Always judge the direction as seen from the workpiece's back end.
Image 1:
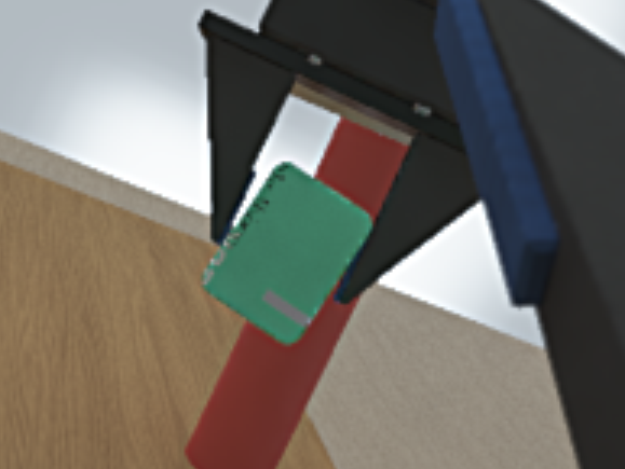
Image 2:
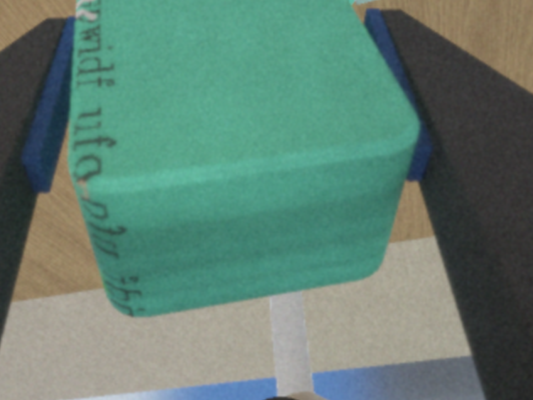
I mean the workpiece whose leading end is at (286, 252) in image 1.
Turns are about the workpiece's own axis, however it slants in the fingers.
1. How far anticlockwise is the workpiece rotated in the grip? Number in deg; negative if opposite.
8

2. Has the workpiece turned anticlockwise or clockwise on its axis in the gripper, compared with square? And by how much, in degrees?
8° anticlockwise

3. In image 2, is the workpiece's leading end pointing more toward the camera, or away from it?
away
